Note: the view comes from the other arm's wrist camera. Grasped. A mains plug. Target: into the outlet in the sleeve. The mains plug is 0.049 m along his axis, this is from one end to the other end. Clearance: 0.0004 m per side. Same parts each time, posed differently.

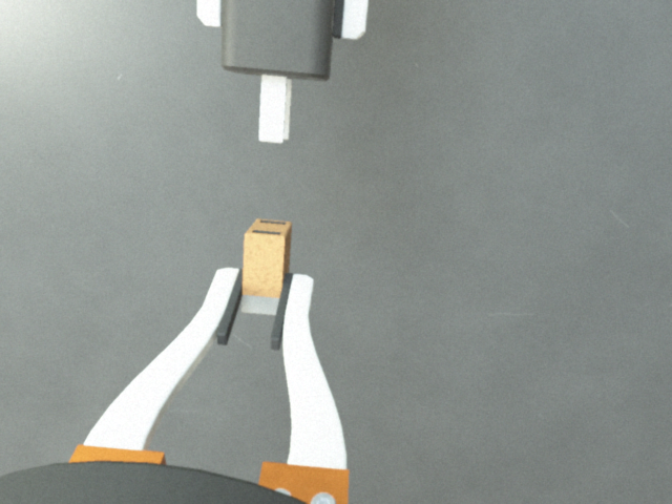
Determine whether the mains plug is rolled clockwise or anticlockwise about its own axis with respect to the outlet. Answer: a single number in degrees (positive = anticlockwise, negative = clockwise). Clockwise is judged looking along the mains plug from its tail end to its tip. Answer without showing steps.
0

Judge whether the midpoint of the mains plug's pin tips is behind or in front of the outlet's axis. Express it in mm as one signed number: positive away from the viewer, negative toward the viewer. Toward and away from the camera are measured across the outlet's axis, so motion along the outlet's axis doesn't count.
0.0

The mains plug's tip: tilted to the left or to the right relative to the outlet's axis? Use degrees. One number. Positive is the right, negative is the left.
0
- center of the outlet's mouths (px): (269, 227)
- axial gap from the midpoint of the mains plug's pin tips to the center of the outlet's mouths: 25.2 mm

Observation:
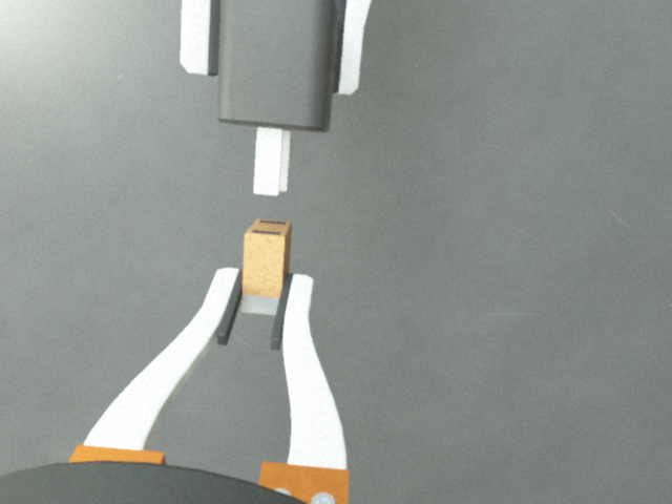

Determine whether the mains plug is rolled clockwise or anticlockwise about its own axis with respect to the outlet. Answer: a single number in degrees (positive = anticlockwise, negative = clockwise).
-3

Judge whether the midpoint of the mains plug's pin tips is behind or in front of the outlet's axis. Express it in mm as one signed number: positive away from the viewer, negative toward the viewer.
-8.0

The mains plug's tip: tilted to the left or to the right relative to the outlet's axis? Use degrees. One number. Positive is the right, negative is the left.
-1
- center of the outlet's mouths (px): (269, 227)
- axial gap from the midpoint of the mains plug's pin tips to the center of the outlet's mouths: 11.8 mm

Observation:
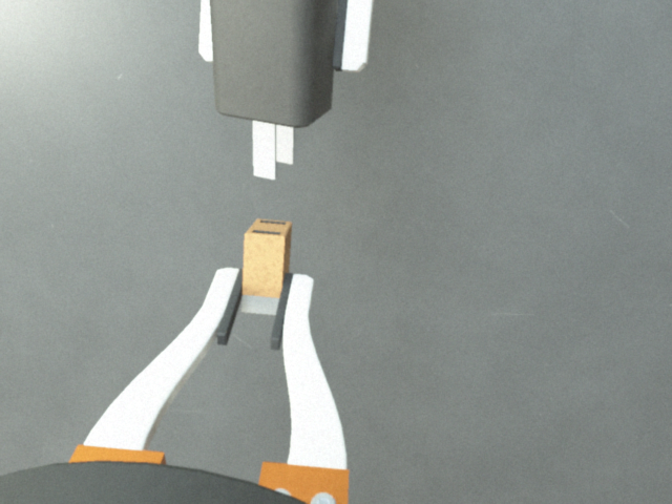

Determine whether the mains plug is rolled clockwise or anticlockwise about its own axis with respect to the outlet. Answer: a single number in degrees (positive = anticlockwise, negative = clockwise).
-16

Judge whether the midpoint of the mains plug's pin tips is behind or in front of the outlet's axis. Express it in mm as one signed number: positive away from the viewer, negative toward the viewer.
+3.5

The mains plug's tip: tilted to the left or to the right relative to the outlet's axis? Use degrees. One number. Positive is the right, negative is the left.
+3
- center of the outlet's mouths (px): (269, 227)
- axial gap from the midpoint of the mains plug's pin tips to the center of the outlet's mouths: 16.5 mm

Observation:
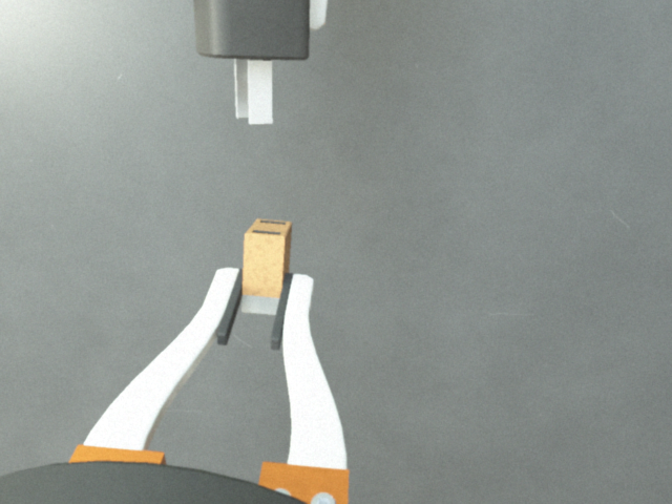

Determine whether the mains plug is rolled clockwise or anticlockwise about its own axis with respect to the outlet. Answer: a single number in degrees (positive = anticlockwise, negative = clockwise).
+28

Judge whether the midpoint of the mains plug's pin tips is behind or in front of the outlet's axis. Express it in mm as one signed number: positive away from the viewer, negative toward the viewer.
+7.4

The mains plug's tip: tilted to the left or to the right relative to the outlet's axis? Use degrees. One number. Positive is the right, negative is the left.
+3
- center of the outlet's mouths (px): (269, 227)
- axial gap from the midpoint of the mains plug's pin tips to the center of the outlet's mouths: 29.6 mm

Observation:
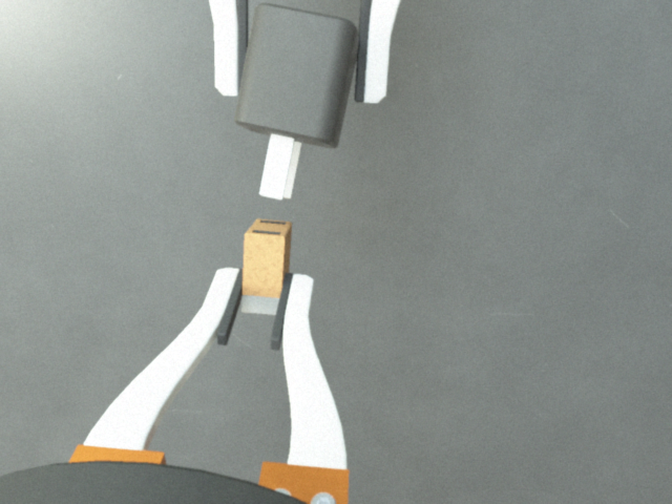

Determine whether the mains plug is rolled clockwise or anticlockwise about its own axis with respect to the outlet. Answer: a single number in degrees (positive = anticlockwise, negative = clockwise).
-5

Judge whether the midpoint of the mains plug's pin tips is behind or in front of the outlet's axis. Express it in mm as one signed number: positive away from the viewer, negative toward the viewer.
-1.0

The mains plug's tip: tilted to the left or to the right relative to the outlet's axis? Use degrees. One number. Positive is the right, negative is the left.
-8
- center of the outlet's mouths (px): (269, 227)
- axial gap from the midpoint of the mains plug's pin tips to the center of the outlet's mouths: 9.2 mm

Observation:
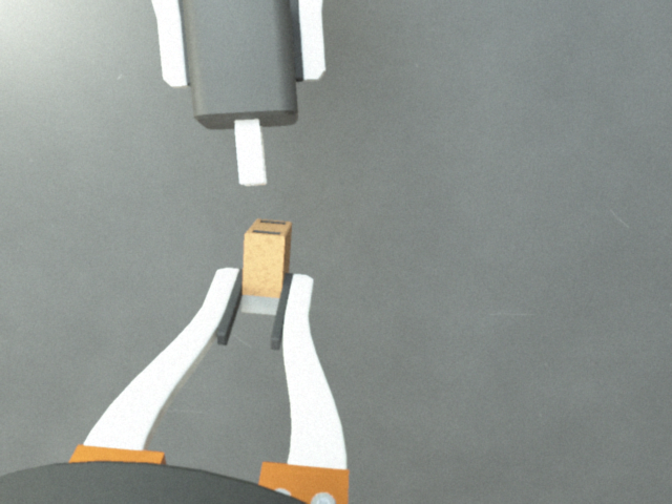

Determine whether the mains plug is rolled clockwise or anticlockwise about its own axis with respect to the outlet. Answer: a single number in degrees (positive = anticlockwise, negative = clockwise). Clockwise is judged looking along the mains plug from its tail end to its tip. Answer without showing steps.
+6

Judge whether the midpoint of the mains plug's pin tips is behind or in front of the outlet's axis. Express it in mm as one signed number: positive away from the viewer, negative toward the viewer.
-1.8

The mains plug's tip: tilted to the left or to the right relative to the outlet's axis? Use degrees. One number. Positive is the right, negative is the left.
+7
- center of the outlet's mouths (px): (269, 227)
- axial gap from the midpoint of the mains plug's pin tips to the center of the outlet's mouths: 12.7 mm

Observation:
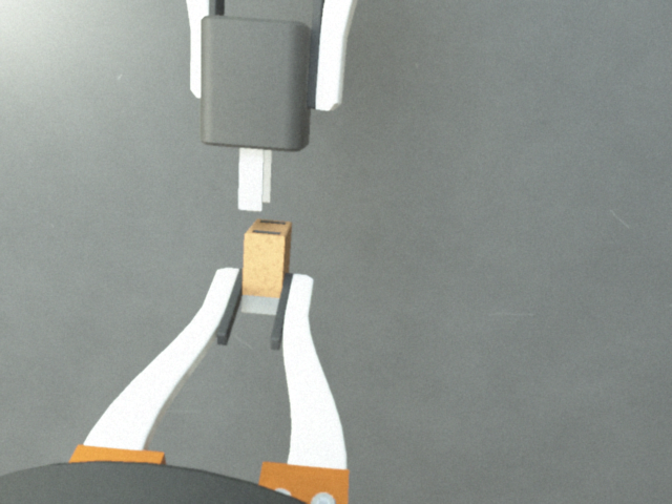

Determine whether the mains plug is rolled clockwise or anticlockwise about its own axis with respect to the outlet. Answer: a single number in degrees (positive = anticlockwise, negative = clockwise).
-2

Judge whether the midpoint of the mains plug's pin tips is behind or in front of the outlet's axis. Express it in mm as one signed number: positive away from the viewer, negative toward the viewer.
-0.2

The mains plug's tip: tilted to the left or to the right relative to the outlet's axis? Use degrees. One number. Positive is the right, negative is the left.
+1
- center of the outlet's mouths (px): (269, 227)
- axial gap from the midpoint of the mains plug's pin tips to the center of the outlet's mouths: 6.2 mm

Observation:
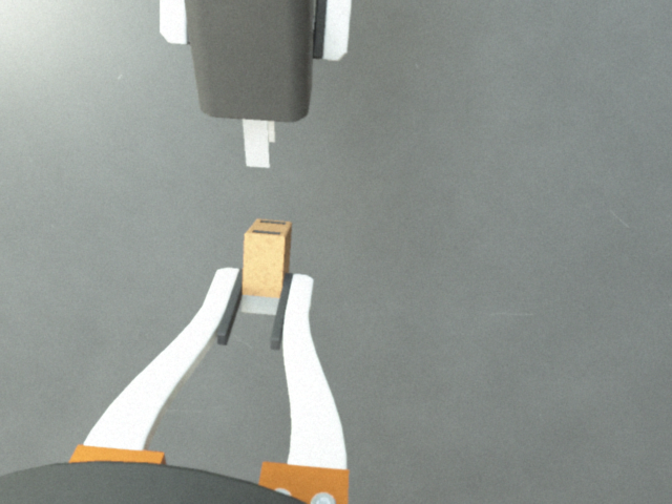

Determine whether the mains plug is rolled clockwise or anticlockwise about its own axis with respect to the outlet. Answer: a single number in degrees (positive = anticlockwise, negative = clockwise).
+2

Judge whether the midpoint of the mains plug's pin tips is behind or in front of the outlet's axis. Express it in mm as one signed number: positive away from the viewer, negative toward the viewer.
+3.6

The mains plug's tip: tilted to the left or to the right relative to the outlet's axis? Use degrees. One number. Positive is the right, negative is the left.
+5
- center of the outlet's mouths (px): (269, 227)
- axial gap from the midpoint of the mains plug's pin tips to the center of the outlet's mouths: 21.0 mm
